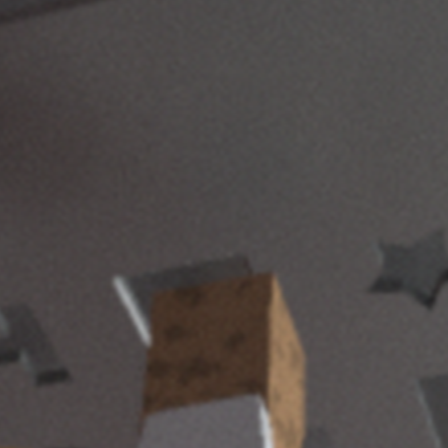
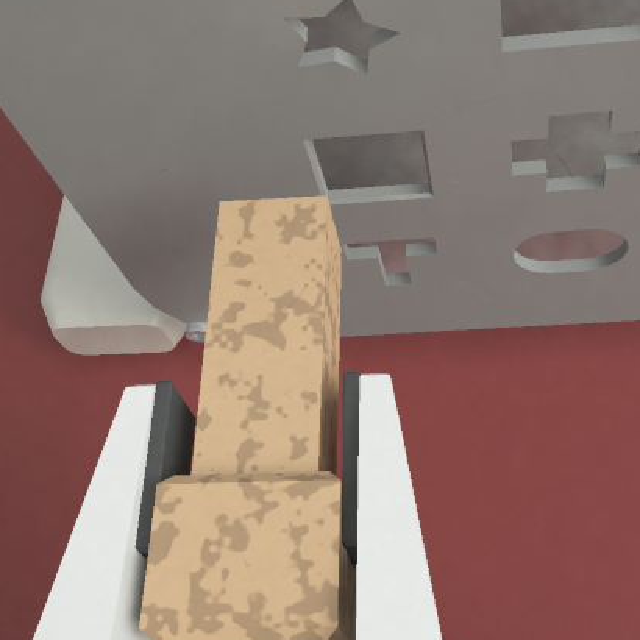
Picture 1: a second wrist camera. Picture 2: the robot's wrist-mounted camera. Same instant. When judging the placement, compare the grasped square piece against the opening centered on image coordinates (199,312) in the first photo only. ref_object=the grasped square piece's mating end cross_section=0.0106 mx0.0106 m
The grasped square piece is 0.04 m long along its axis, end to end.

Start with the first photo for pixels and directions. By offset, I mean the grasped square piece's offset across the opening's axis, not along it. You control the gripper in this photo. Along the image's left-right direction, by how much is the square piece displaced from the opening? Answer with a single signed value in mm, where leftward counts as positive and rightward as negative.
-3 mm

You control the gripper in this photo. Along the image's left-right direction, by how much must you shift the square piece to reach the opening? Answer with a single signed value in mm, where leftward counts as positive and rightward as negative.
+3 mm

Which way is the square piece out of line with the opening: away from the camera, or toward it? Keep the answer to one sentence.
It is out of line toward the camera.
